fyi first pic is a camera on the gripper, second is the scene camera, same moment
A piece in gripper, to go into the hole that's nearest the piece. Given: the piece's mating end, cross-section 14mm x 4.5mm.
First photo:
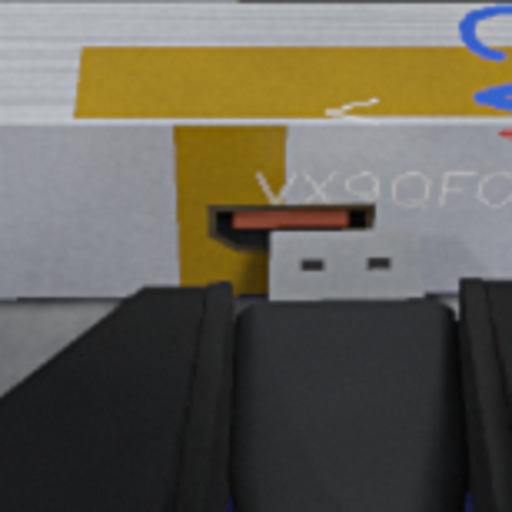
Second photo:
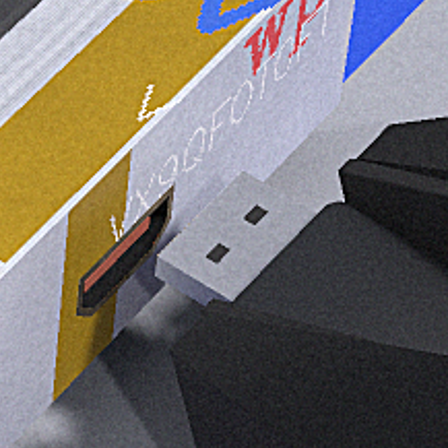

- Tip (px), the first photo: (345, 243)
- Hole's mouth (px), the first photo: (291, 228)
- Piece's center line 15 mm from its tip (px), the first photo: (347, 376)
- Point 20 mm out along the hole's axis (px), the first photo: (298, 393)
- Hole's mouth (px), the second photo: (124, 258)
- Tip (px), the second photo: (196, 227)
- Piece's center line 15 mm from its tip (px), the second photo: (330, 307)
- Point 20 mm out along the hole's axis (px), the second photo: (309, 349)
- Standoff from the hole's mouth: 5 mm
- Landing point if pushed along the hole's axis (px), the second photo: (155, 207)
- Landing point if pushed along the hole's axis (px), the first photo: (342, 208)

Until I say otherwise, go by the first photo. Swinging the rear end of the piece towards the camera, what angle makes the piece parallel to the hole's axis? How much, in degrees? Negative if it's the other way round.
4

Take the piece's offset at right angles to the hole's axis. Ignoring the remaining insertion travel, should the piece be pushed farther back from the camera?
Yes.

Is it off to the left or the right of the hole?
right

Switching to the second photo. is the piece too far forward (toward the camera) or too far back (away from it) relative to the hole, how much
too far back, 1 mm
